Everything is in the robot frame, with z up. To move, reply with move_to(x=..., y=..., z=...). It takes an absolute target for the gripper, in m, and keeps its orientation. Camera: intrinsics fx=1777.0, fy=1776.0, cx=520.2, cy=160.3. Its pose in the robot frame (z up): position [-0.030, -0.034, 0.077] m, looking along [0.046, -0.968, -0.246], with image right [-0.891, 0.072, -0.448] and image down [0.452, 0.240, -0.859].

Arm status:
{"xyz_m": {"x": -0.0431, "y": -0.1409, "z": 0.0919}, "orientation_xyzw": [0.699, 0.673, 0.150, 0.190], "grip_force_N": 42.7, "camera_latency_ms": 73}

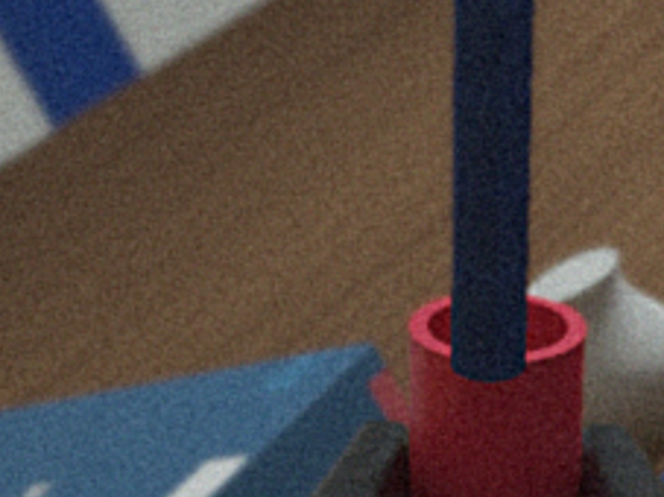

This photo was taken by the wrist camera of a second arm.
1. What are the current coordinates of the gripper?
{"x": -0.0431, "y": -0.1409, "z": 0.0919}

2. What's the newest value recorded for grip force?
42.7 N
